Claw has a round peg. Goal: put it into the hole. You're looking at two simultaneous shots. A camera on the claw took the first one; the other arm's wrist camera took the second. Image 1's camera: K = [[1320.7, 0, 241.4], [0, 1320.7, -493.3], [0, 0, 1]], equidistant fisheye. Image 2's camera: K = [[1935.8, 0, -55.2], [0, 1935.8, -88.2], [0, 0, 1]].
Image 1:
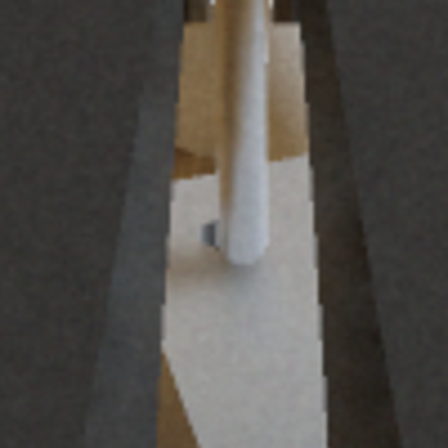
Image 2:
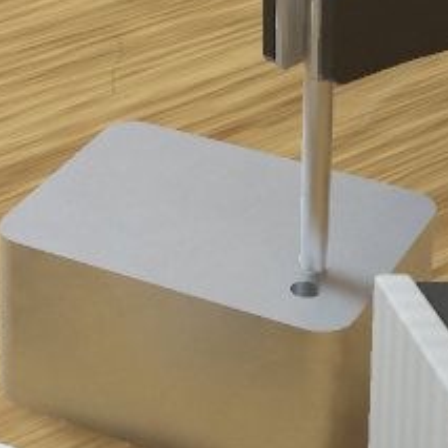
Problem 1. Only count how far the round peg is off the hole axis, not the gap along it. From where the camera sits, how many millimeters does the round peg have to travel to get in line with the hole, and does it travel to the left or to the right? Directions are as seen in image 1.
1.7 mm, to the left

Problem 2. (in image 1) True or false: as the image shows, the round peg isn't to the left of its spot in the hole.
True

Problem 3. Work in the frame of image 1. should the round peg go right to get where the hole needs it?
no

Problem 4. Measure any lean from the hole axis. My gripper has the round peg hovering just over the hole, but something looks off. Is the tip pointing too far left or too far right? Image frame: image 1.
Too far left.

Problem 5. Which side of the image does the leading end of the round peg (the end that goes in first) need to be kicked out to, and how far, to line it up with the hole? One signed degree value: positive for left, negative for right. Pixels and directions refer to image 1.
-3°

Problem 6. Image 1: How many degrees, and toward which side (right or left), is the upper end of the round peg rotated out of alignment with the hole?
3° to the right

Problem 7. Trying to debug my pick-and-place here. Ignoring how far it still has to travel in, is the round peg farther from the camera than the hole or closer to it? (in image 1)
Closer

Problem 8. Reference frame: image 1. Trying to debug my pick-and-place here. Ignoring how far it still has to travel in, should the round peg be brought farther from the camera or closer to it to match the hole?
Farther
